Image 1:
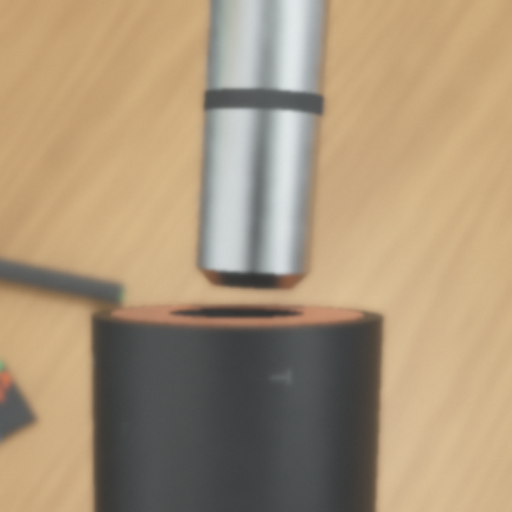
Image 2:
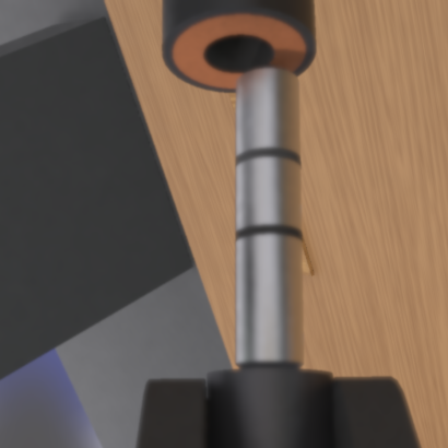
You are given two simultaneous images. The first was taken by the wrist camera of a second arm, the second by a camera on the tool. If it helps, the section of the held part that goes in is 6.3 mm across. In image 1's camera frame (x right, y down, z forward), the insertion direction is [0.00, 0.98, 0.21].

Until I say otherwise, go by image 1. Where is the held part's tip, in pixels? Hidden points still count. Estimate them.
[251, 287]
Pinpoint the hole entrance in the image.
[236, 313]
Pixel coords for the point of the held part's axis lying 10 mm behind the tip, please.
[264, 94]
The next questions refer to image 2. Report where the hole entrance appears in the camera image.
[239, 54]
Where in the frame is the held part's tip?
[267, 75]
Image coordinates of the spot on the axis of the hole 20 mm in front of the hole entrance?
[242, 248]
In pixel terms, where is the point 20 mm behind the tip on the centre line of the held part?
[268, 268]
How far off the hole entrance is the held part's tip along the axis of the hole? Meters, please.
0.0012 m
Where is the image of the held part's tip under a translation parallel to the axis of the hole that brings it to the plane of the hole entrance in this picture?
[267, 64]
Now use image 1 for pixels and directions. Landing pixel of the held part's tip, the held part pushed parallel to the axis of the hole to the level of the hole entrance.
[251, 308]
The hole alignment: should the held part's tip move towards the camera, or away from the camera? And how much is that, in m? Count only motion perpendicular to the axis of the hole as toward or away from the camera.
0.0034 m towards
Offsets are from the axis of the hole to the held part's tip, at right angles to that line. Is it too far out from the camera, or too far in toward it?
Too far out from the camera, 3.4 mm.
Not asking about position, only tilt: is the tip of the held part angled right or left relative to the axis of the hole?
left
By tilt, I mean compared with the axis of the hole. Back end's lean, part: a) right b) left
a
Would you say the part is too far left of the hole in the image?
No
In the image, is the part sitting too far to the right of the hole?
Yes
